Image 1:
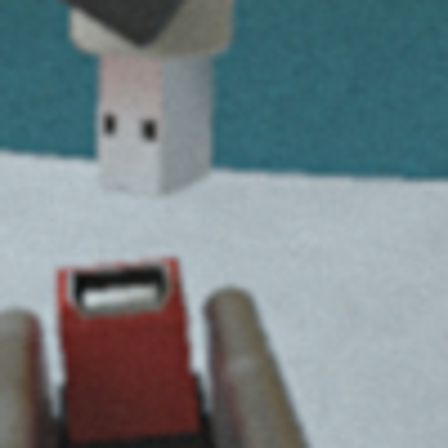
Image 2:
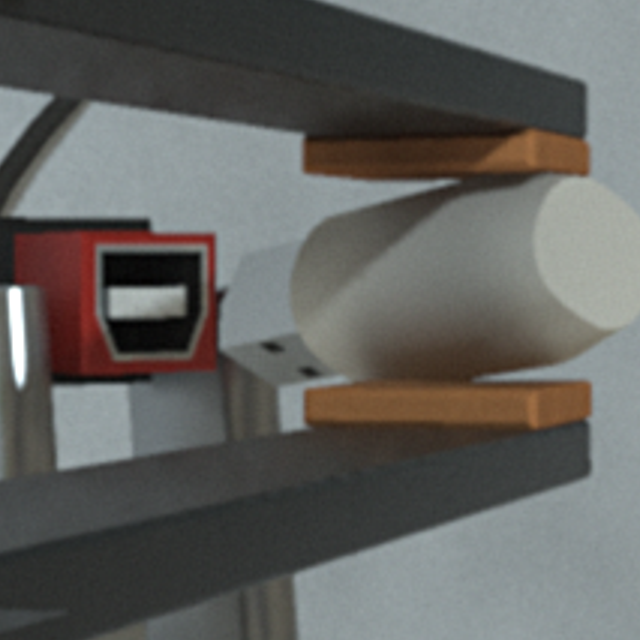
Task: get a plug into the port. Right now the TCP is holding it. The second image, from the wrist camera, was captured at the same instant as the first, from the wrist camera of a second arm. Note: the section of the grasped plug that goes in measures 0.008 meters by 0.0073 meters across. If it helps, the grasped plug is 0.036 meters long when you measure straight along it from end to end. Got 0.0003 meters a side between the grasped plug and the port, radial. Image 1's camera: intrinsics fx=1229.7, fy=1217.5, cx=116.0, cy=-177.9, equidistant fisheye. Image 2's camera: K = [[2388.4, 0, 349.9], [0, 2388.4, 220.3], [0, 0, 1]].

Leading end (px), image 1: (148, 181)
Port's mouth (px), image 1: (119, 289)
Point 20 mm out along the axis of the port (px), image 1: (98, 86)
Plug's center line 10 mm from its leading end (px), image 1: (150, 68)
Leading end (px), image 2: (263, 325)
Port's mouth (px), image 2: (152, 302)
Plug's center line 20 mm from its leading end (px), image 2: (434, 288)
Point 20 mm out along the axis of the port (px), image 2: (280, 303)
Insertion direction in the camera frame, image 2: [-0.51, 0.03, 0.86]
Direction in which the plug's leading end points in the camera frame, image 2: [-0.60, 0.16, 0.79]
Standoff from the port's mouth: 11.4 mm
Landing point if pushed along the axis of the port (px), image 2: (192, 323)
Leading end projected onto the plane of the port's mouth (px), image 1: (159, 294)
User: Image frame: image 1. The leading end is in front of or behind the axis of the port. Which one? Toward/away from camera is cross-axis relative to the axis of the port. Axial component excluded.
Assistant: In front
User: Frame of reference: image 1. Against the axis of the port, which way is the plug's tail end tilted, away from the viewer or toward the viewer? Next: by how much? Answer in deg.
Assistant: 8 degrees away
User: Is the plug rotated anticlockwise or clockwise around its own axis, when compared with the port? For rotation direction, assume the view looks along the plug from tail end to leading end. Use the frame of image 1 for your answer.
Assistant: Clockwise
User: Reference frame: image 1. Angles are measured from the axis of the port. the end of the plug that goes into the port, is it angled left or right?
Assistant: left
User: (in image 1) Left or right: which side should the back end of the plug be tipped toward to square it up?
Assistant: Left
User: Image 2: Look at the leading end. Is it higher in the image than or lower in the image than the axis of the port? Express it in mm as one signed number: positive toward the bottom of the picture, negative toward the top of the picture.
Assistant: 1.6
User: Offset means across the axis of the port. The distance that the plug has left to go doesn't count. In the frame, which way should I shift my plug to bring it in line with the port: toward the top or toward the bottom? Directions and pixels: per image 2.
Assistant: top
